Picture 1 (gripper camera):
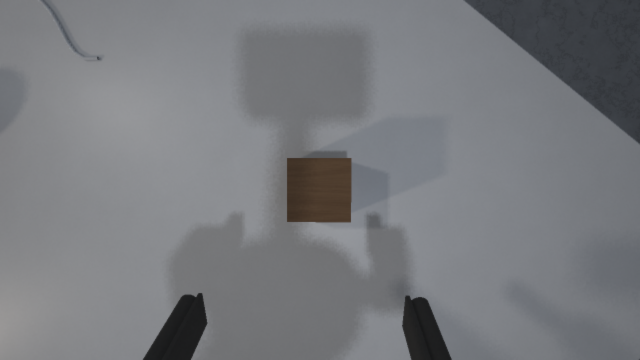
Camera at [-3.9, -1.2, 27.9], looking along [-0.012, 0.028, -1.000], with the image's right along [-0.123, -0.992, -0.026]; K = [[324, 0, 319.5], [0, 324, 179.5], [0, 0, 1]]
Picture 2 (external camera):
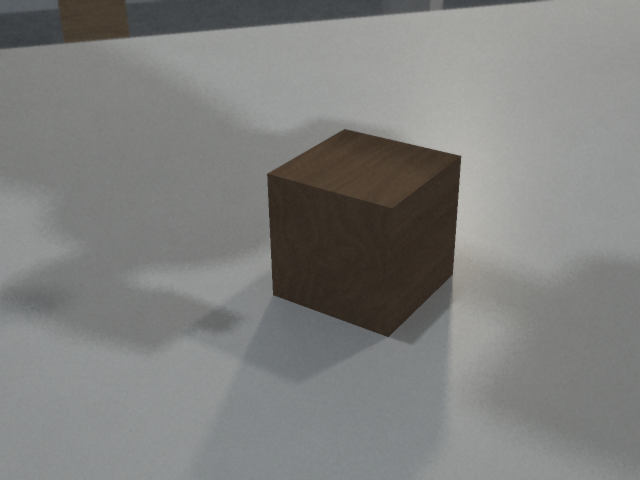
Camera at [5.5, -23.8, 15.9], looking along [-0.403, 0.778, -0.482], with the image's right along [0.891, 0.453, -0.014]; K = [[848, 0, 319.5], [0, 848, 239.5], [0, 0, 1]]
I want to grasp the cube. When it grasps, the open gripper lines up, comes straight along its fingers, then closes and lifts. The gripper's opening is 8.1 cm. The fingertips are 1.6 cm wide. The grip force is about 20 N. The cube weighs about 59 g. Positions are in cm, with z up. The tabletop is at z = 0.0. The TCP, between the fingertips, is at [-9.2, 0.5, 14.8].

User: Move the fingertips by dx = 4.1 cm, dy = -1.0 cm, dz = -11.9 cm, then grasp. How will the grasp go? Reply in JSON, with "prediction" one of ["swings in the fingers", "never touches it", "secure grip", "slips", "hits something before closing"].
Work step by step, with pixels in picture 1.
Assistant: Open fingertips: [269, 191] and [374, 191]
Their height above the table: 2.9 cm
Way in: clear.
The fingers overlap it by 2.1 cm from their tips.
Width at the pads: 4.5 cm
Once gripped, the pads press on it head-on.
Weight: about 59 g
Center of mass: [319, 188]
The pads can hold that.
Answer: {"prediction": "secure grip"}

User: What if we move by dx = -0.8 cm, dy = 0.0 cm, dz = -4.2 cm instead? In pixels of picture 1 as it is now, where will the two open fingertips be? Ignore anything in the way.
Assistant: [236, 291] and [387, 292]

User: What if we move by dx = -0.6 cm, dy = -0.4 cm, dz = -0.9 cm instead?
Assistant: [223, 311] and [409, 314]

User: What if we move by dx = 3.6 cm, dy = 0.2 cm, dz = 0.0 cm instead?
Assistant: [189, 221] and [387, 222]

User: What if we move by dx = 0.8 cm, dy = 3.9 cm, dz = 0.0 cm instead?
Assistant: [109, 298] and [304, 301]

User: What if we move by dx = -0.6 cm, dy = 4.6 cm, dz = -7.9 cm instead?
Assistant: [183, 275] and [306, 276]

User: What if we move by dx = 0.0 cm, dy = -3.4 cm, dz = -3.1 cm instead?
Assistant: [294, 275] and [457, 277]

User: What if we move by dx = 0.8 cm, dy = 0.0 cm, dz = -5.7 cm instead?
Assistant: [240, 254] and [379, 255]

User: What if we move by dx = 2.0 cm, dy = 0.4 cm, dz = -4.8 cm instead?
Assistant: [225, 238] and [371, 239]
